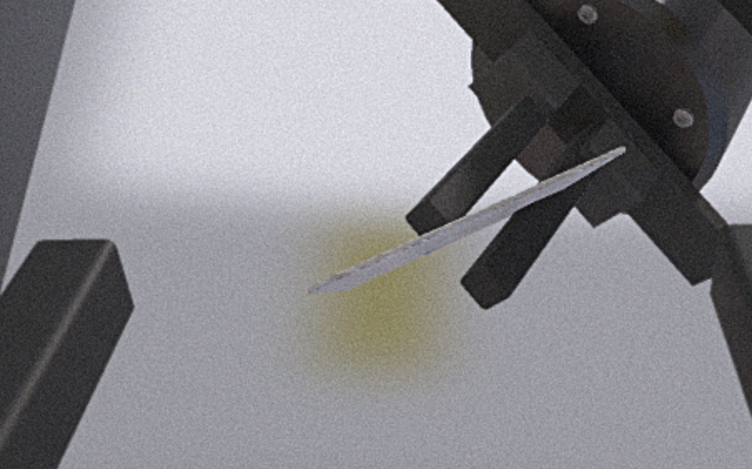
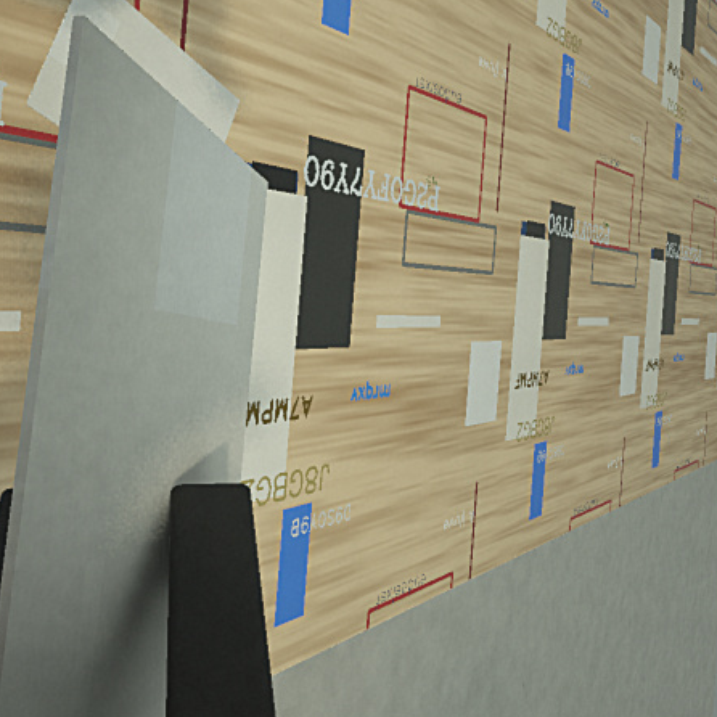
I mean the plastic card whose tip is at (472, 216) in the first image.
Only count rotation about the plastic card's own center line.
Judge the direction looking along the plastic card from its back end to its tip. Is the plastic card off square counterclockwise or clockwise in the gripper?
counterclockwise
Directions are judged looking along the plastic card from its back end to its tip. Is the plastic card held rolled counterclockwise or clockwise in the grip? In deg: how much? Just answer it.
20 degrees counterclockwise
